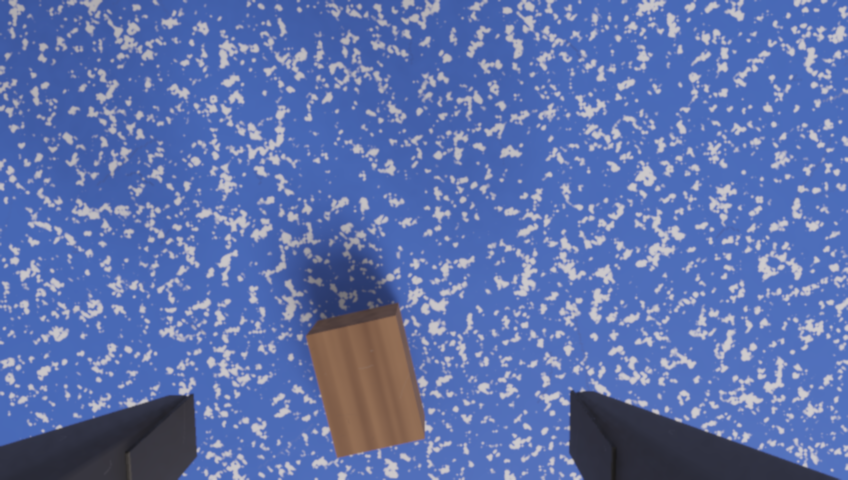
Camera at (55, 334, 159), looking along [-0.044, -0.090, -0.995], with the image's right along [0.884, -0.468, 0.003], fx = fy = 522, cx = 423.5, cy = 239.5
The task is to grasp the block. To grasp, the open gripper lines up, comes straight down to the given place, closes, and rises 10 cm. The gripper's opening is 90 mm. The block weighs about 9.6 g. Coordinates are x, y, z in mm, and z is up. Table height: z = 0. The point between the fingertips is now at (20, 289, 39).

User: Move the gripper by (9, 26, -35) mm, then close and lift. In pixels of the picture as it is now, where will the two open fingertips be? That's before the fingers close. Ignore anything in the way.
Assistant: (228, 286) and (526, 284)

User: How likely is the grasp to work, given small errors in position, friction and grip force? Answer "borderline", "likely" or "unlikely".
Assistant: unlikely

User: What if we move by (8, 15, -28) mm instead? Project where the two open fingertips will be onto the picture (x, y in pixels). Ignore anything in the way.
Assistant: (235, 323) and (543, 321)
